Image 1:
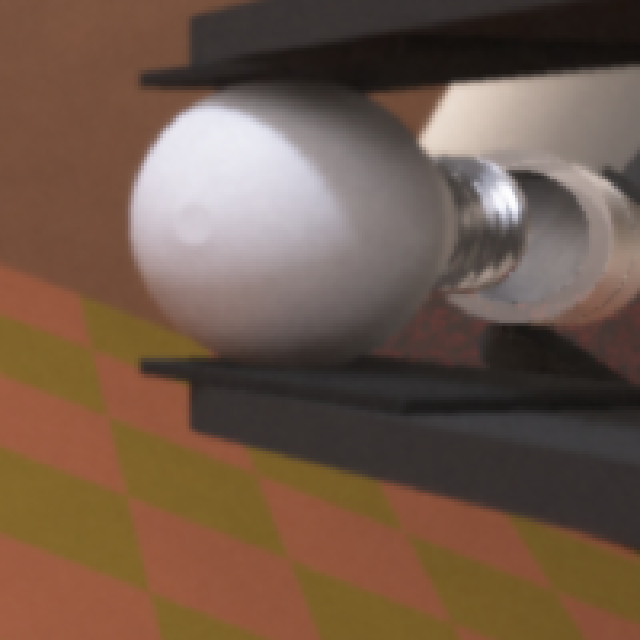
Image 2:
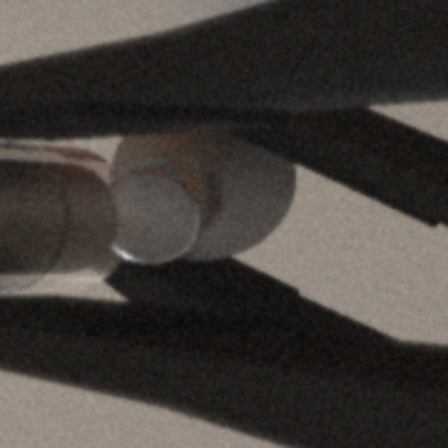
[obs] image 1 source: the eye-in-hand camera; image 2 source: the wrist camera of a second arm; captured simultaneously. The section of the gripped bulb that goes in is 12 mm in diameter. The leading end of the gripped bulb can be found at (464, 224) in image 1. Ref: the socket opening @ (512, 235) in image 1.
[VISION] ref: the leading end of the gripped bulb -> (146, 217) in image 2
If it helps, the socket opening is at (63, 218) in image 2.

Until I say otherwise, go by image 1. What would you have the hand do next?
Swing the gripped bulb's tail end 17 degrees to the right and 2 degrees toward the top of the picture, pivoting on its leading end. Then push it straight in.
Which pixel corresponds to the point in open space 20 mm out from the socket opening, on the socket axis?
(464, 224)
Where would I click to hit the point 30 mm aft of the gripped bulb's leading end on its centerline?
(250, 223)
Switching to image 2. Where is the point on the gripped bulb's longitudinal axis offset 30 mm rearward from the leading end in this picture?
(208, 172)
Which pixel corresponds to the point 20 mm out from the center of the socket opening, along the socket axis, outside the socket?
(152, 219)
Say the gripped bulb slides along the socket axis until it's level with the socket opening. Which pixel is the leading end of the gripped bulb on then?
(62, 216)
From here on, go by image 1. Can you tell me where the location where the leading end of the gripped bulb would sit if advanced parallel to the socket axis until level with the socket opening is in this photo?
(509, 235)
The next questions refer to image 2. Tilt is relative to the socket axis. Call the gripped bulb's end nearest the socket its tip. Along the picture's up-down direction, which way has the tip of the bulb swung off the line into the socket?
Downward
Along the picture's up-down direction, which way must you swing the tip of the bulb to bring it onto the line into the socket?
Upward
